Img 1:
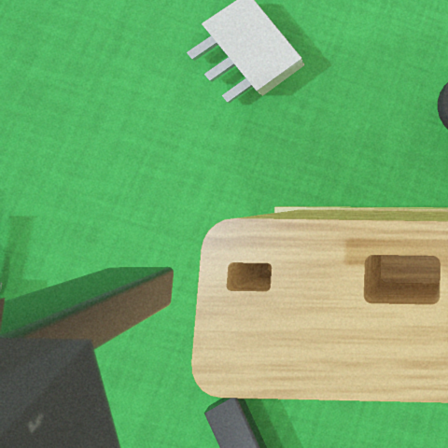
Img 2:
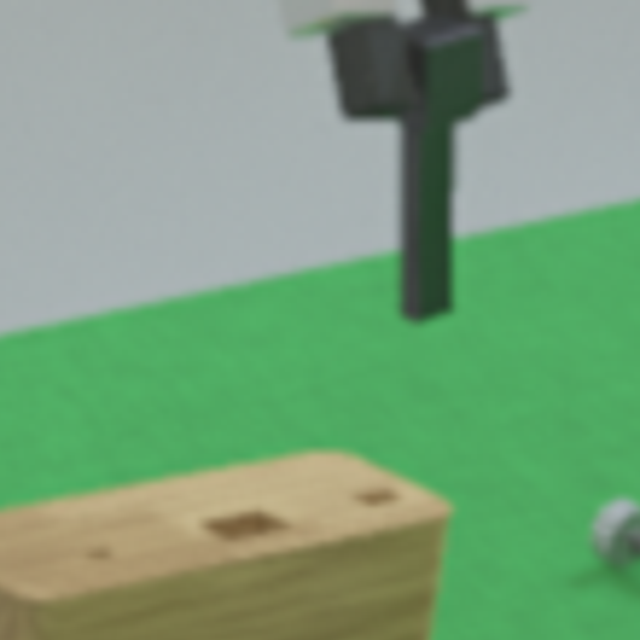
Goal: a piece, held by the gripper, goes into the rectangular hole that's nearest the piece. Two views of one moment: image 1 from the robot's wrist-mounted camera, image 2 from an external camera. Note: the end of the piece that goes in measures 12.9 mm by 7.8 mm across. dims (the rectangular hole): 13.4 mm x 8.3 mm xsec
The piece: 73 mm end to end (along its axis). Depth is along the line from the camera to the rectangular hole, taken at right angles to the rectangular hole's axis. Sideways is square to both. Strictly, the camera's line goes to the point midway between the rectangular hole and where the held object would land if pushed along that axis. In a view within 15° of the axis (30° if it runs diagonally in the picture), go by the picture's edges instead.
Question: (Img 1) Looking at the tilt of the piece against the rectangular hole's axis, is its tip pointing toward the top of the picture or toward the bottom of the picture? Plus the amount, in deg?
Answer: 3.7° up
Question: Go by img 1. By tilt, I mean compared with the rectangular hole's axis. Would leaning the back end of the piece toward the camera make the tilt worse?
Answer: Yes
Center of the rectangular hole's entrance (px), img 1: [249, 276]
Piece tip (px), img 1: [137, 287]
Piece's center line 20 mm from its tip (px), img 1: [78, 313]
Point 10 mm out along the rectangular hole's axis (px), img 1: [234, 283]
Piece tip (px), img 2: [426, 314]
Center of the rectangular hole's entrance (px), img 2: [378, 498]
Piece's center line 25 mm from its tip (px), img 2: [427, 220]
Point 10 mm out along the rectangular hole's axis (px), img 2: [383, 462]
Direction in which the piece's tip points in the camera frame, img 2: [0.03, 0.87, 0.50]
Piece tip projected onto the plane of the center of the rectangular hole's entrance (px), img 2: [399, 506]
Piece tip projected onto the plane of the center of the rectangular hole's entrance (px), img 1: [247, 253]
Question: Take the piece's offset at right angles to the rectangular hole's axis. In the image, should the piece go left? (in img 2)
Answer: Yes
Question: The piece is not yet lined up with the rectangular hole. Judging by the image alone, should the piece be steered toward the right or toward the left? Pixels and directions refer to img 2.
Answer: Toward the left
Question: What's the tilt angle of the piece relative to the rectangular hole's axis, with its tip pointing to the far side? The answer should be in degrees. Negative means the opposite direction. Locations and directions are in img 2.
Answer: +6.6
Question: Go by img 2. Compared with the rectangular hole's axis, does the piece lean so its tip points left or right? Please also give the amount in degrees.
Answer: 6.9° right
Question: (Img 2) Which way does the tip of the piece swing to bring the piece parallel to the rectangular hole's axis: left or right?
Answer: Left
